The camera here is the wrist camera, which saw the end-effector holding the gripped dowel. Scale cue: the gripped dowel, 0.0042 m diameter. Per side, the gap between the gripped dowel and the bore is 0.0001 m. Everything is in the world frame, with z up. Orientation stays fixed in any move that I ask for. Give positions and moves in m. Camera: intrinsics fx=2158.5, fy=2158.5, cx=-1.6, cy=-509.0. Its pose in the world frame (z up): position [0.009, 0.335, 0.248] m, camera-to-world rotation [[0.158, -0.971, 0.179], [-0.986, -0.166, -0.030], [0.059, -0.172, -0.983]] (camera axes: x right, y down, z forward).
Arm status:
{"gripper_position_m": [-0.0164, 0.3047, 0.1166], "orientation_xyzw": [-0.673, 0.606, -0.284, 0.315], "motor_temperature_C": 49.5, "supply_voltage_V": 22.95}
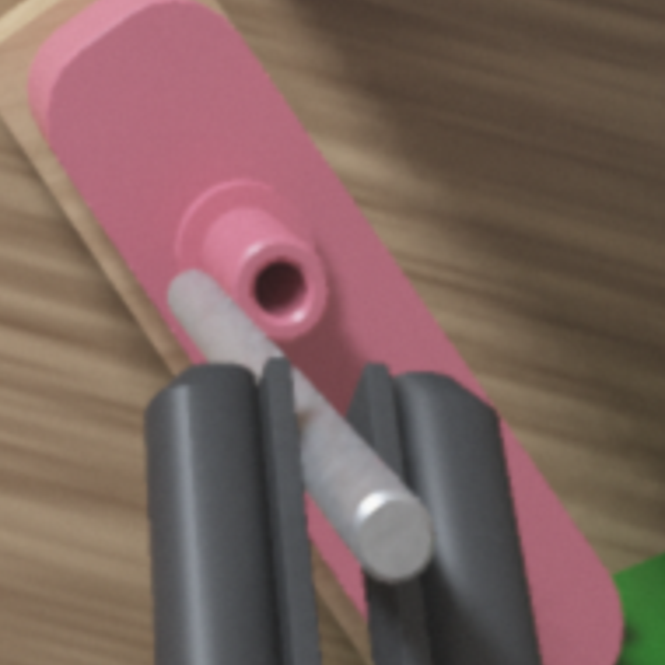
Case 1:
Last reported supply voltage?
22.95 V
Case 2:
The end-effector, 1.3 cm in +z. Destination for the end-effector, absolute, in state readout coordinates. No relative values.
[-0.0164, 0.3047, 0.1296]
